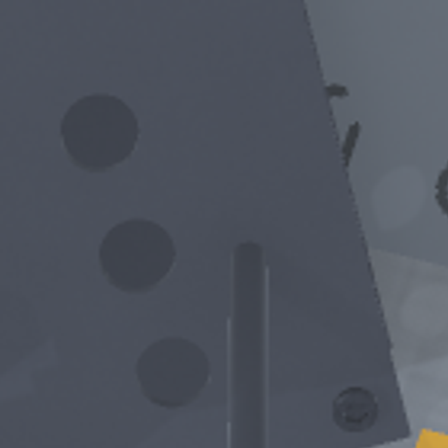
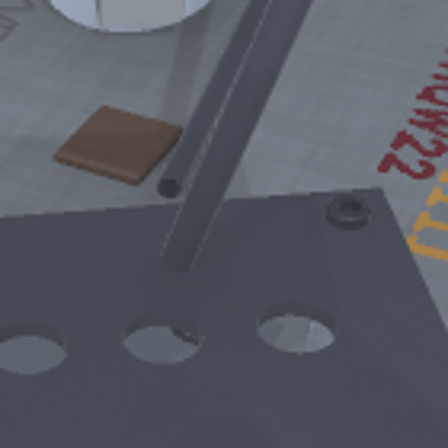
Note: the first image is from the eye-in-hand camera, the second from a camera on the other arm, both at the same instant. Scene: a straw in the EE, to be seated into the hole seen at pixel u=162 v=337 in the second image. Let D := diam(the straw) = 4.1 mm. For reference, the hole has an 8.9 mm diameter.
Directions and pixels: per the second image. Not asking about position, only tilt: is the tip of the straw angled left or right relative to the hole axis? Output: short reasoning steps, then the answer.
Tip at (176, 260)
30 mm back along its center line: (271, 47)
If it were straight, that would be at (191, 30)
The difference has a component of 80.8 px right
At about 9.85 px/mm, that's 80.8 / 9.85 = 8.2 mm
Its back end leans asin(8.2 / 30) = 16° that way, so its tip points left
=> Left
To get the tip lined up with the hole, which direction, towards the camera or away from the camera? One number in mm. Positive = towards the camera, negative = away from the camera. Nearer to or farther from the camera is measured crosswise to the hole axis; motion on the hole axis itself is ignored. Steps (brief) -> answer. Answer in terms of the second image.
The second image: tip at (176, 260), hole at (162, 337)
The first image: tip at (248, 257), hole at (136, 256)
Let g be the gap along the axis, d the offset away from the second image's camera, and s the offset to the right in the second image
s ≈ 1.1 mm
In the second image it looks 9.0 mm out along the axis: 0.76 g + 0.65 d = 9.0
In the first image it looks 12.7 mm across the axis (right is positive): 0.98 d + 0.19 s = 12.7
Solving: g = 0.9 mm, d = 12.7 mm
=> 12.7
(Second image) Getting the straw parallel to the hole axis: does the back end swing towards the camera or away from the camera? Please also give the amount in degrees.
2° away
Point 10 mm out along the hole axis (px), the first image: (133, 284)
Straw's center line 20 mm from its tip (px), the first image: (247, 361)
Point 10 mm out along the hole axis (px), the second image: (166, 265)
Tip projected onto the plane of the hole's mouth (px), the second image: (175, 267)
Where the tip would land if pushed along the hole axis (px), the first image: (248, 254)
